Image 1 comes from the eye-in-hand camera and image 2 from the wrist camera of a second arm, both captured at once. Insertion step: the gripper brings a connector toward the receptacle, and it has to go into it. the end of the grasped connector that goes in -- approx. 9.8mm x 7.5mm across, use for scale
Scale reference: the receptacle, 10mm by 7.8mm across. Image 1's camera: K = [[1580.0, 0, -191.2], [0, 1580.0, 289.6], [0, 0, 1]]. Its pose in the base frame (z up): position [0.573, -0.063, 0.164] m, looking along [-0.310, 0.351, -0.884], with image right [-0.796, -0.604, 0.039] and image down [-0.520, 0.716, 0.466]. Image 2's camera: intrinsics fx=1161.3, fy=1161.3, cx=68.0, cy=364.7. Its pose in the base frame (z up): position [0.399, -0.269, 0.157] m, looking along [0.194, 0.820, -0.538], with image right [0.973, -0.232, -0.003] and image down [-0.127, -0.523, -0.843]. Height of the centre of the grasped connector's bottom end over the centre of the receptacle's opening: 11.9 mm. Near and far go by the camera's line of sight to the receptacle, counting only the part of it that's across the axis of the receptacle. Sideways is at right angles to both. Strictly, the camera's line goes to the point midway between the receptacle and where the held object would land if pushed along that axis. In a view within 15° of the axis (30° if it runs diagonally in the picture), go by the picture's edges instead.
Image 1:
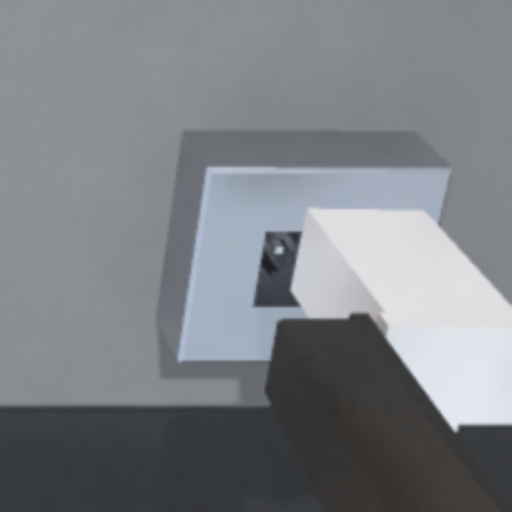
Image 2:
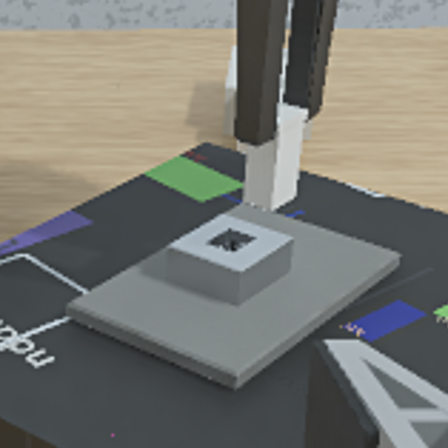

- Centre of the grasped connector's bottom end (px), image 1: (355, 249)
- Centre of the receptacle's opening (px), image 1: (312, 270)
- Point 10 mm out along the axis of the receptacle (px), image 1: (350, 322)
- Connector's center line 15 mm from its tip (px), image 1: (424, 338)
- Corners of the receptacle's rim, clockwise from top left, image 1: (265, 231), (374, 232), (358, 307), (252, 307)
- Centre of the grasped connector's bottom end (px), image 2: (269, 200)
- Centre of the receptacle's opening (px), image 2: (231, 240)
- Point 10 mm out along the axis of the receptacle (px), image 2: (234, 200)
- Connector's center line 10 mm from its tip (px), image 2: (273, 158)
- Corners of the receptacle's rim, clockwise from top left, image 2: (205, 242), (229, 228), (257, 237), (233, 252)
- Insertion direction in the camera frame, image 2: [0.00, 0.84, 0.54]
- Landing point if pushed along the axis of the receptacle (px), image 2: (264, 248)
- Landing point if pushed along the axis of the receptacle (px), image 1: (309, 190)
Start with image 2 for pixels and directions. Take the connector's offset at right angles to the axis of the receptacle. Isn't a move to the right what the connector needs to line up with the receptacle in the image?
No
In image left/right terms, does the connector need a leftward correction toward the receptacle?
Yes
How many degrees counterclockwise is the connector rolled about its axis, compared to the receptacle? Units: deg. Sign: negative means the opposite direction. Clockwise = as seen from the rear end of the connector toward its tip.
-1
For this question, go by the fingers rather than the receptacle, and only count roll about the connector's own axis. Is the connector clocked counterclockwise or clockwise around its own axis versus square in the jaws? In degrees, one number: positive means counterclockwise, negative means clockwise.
-1
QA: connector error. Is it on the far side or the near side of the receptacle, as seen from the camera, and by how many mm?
Near side, 3 mm
